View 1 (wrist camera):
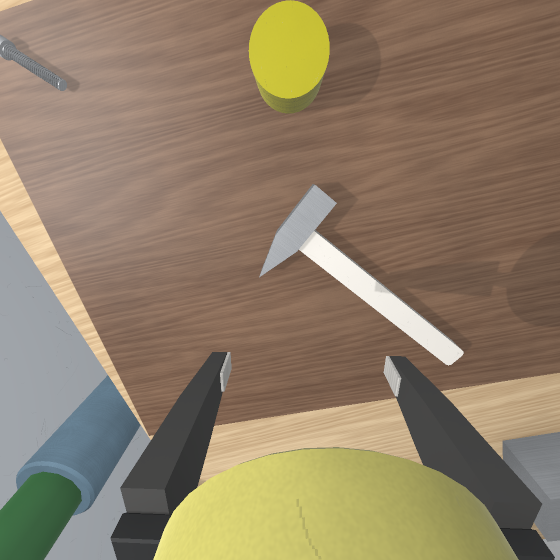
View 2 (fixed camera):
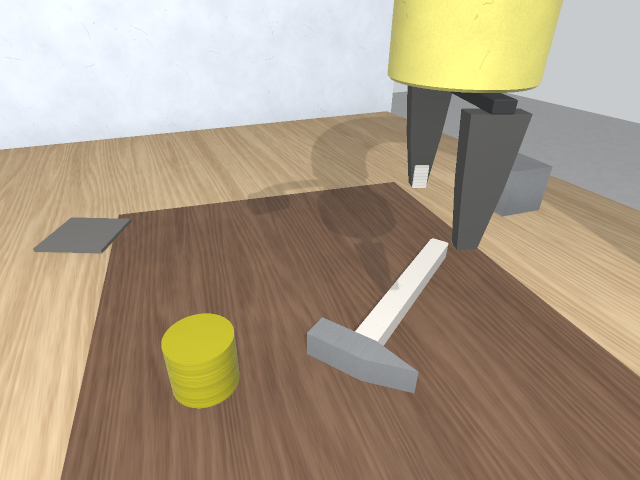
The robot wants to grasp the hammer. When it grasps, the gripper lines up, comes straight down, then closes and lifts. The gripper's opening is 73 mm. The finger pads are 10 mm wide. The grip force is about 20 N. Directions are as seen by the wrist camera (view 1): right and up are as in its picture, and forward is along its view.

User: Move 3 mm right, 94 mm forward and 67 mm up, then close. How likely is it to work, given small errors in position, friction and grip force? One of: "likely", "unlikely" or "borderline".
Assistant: borderline

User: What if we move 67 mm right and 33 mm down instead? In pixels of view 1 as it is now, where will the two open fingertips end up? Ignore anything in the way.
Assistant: [371, 428] and [527, 433]

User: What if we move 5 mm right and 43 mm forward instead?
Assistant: [251, 341] and [367, 343]
